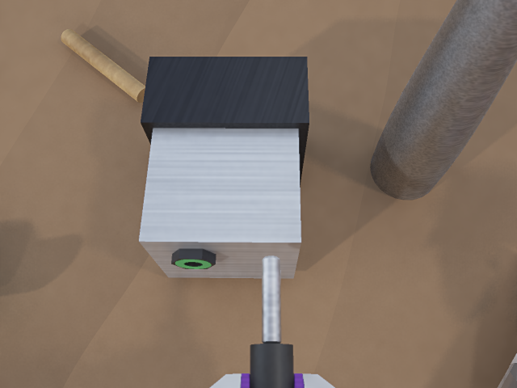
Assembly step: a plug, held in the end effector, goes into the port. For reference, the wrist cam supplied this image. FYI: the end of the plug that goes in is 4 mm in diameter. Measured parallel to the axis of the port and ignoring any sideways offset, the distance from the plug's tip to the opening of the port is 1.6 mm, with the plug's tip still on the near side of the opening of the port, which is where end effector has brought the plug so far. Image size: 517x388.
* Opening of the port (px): (193, 264)
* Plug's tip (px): (271, 257)
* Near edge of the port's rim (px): (192, 261)
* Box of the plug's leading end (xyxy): [264, 255, 277, 258]
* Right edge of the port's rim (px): (202, 264)
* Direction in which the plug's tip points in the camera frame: [0.00, -0.93, 0.37]
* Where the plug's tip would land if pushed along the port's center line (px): (271, 250)
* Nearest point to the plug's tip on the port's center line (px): (192, 270)
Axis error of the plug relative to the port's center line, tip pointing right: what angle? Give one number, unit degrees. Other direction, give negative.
-1
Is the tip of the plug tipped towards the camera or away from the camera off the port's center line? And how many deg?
2° towards
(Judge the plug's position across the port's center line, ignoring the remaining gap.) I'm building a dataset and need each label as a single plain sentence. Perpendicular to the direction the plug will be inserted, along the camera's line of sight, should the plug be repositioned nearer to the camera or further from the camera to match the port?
It should be repositioned further from the camera.
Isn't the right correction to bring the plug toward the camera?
No
